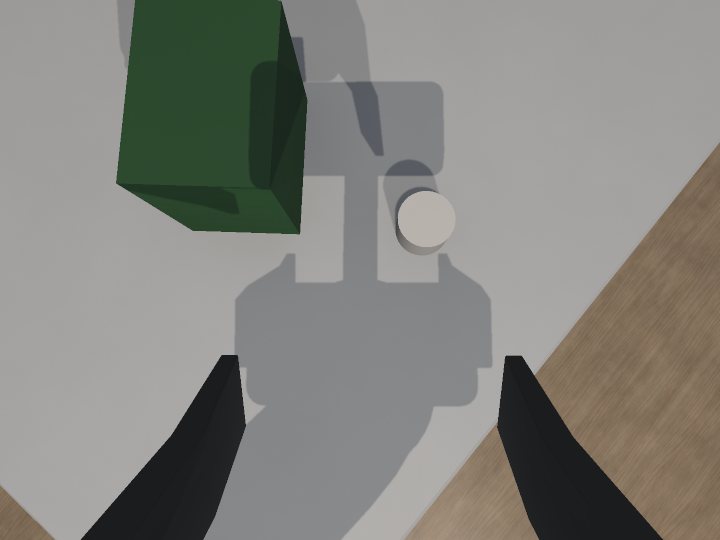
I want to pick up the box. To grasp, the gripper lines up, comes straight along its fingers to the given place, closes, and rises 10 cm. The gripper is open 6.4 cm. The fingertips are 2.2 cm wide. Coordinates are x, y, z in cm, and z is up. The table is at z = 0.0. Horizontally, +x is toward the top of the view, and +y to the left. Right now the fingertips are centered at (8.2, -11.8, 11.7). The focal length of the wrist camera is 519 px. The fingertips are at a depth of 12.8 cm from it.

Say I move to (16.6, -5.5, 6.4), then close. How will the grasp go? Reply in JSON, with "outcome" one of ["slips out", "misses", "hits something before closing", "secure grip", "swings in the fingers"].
{"outcome": "secure grip"}
